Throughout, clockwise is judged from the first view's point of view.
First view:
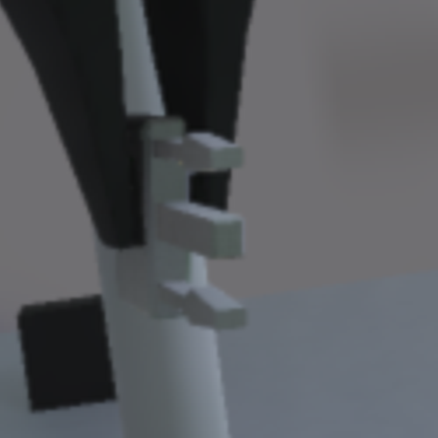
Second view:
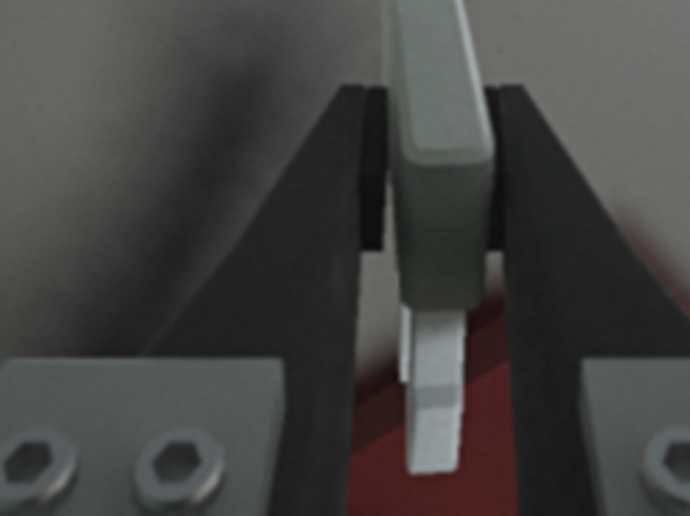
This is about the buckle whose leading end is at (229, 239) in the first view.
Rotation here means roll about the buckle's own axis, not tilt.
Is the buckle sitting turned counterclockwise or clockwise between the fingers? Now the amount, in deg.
5° clockwise

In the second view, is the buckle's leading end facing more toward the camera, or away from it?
Away
